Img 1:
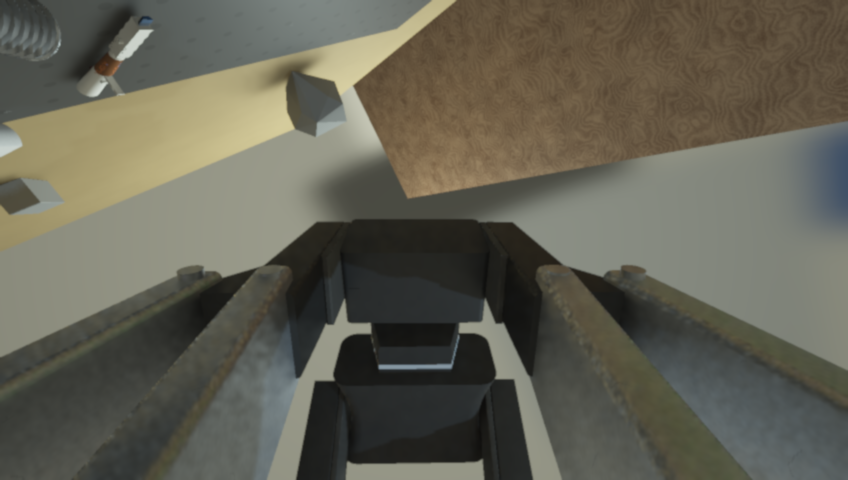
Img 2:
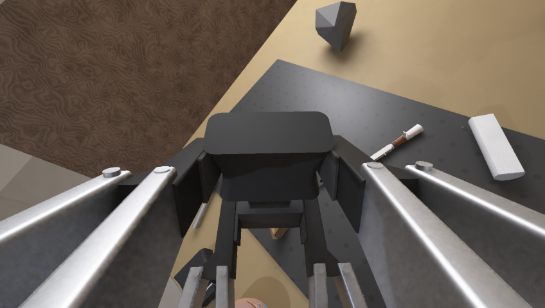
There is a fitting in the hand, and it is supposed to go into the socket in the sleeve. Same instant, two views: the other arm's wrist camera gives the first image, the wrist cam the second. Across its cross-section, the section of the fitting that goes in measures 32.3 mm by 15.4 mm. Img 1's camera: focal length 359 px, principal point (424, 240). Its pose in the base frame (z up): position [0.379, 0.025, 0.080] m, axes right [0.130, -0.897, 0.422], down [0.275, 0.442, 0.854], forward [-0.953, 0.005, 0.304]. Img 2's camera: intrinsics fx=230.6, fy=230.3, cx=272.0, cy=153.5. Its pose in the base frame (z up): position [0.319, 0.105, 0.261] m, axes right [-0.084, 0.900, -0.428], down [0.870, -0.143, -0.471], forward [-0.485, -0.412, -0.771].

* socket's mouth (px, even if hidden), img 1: (415, 299)
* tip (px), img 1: (415, 331)
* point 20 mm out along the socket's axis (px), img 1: (415, 345)
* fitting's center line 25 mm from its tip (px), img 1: (415, 384)
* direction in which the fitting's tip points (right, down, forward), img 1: [0.01, -0.90, -0.44]
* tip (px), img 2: (269, 190)
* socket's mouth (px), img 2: (269, 196)
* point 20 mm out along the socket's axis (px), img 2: (269, 179)
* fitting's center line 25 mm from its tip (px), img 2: (269, 166)
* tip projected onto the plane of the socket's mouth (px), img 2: (269, 199)
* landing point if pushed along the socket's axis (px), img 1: (415, 304)

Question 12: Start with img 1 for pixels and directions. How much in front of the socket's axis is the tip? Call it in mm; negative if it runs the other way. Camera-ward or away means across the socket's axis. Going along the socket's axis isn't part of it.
2.5

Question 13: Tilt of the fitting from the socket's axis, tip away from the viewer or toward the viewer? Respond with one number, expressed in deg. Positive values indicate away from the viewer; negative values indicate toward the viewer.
0

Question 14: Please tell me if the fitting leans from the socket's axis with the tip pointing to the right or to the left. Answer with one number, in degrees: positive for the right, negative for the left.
0
